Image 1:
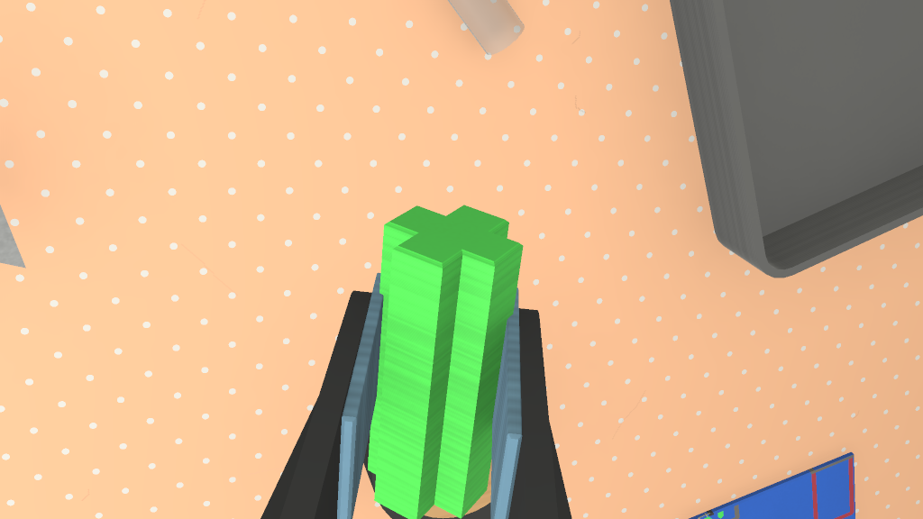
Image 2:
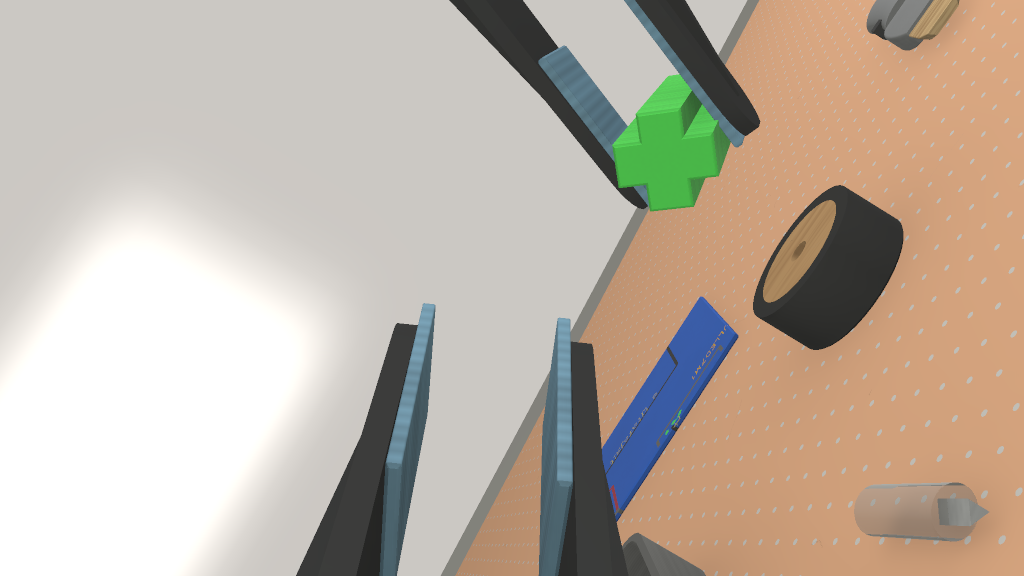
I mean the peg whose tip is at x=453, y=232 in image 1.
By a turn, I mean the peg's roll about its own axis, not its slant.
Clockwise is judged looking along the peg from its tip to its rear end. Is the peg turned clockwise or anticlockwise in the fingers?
clockwise
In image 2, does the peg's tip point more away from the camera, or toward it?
toward
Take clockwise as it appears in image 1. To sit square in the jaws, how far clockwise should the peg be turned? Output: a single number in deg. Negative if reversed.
-29
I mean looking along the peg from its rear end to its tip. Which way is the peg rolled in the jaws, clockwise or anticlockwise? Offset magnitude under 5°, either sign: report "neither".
anticlockwise
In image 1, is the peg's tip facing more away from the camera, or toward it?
toward
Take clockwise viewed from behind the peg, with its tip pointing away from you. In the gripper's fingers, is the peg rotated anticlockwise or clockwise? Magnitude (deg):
29° anticlockwise
